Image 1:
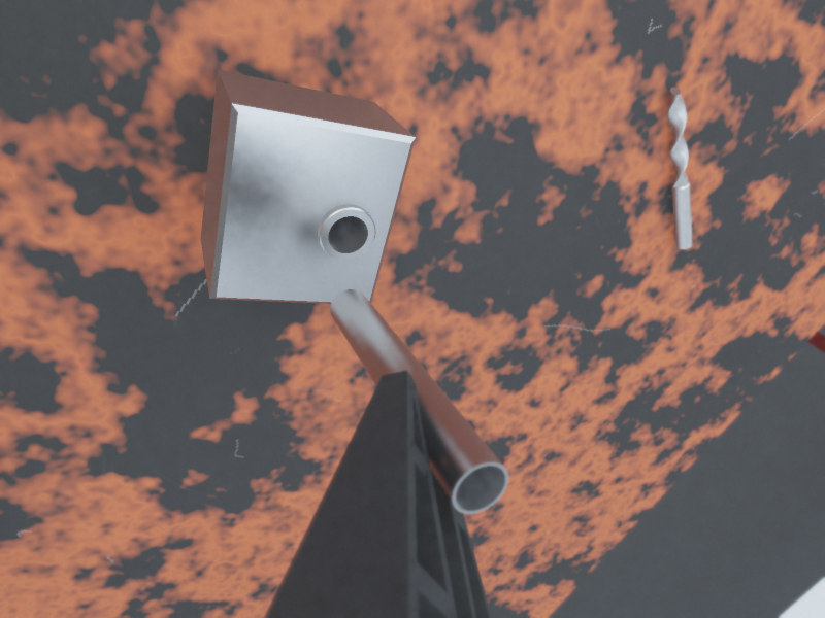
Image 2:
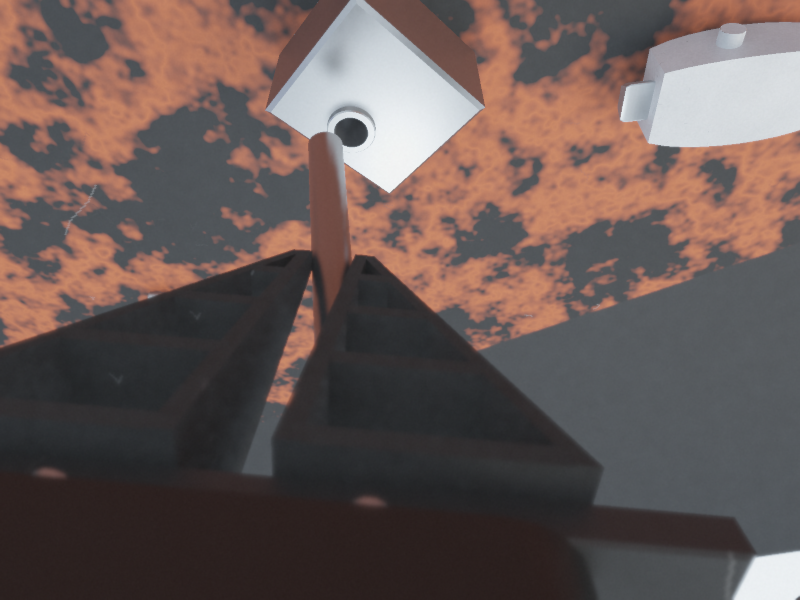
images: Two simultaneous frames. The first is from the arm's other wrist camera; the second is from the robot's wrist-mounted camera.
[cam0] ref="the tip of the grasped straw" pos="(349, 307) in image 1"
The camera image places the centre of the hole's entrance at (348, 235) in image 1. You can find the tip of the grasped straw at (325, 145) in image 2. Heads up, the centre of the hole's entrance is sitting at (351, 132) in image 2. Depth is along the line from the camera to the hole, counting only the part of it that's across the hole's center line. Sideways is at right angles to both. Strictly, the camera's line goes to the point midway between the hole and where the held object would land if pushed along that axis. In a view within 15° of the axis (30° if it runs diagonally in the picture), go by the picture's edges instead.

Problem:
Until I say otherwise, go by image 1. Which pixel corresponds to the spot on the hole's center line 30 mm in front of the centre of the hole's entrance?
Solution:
(380, 287)

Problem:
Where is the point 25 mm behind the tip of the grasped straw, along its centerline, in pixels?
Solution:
(381, 351)

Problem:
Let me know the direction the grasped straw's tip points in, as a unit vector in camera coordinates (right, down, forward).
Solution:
[-0.39, -0.41, 0.83]

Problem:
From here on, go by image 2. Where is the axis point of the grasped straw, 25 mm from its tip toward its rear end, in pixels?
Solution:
(328, 205)

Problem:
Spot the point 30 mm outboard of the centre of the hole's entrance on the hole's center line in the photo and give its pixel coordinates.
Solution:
(346, 189)

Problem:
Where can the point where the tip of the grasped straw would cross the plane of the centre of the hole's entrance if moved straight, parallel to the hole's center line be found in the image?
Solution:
(330, 106)

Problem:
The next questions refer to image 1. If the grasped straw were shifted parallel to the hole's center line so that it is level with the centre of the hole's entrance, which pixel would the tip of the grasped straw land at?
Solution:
(330, 268)

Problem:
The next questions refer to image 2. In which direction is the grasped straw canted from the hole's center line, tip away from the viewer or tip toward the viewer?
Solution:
Toward

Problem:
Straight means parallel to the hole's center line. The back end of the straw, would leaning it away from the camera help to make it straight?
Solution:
No

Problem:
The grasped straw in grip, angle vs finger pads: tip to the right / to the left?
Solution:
Left

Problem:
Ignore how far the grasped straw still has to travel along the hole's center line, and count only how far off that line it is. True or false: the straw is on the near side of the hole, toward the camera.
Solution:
True

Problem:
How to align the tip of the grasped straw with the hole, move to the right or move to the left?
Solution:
Right

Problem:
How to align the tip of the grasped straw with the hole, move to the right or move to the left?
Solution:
Right

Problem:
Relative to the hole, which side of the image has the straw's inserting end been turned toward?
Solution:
Left

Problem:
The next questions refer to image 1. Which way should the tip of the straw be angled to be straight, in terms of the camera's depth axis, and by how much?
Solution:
Toward the camera, 6°

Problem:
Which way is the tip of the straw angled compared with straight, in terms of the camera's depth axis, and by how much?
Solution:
Away from the camera, 6°
